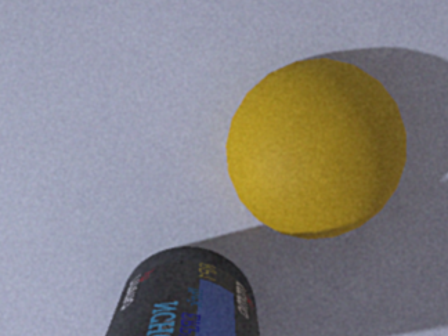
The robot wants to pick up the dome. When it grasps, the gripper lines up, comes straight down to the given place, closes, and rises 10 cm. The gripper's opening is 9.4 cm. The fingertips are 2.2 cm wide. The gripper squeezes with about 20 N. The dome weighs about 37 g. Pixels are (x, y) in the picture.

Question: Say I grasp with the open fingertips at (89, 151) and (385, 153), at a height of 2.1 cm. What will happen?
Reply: A finger hits the dome on the way in.
